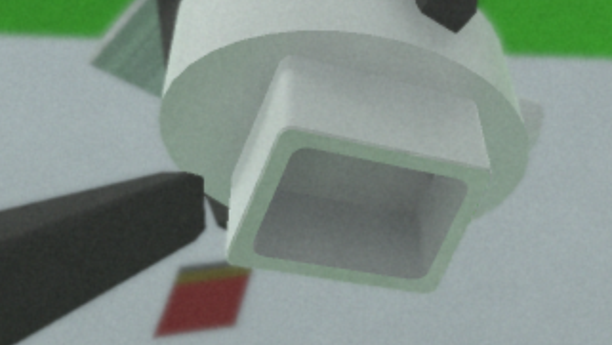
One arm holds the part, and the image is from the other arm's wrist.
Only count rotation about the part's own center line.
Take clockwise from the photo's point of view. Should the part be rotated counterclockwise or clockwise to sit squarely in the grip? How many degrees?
16.6° clockwise
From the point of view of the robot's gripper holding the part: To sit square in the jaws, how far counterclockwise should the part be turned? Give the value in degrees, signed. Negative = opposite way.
+16.6
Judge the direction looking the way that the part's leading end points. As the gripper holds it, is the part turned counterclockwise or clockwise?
clockwise
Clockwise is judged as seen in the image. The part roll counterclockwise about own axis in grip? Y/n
yes
